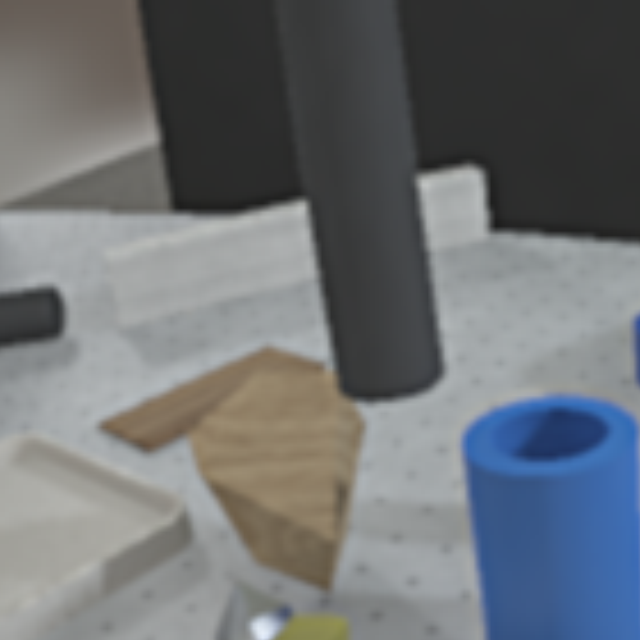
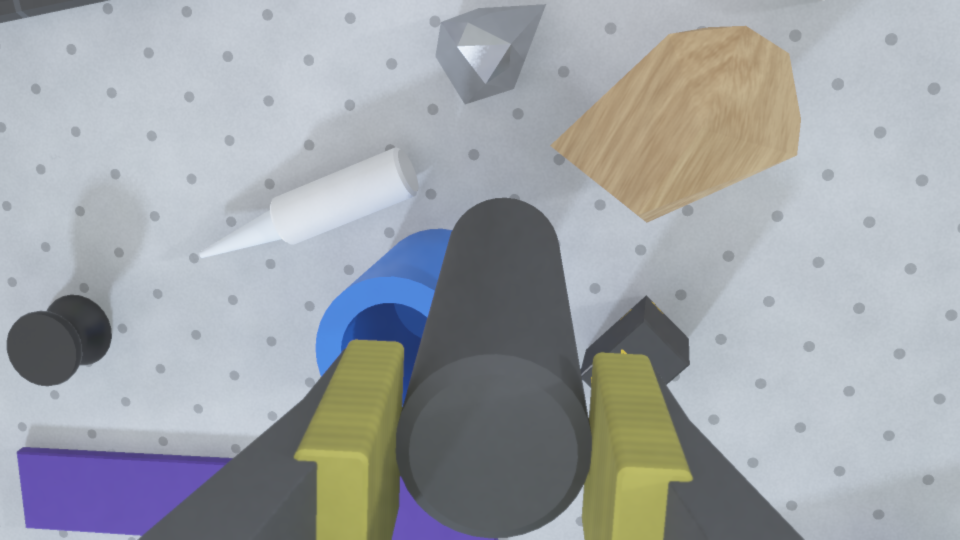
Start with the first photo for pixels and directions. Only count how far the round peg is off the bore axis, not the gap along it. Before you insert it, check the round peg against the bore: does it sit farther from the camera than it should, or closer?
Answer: Farther
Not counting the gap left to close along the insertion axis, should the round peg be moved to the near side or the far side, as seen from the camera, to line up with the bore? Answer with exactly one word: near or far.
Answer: near
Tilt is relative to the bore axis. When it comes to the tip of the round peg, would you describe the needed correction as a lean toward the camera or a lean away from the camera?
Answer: Away
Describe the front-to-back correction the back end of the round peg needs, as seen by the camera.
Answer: Leaning toward the camera
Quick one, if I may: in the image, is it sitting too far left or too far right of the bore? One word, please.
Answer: left
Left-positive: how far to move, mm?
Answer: -34.2 mm
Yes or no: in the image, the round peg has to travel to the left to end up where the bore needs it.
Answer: No
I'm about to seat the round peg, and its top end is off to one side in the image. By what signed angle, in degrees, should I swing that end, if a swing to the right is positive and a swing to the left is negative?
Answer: 2°
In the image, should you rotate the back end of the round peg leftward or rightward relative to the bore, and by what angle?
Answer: Rightward, 2°
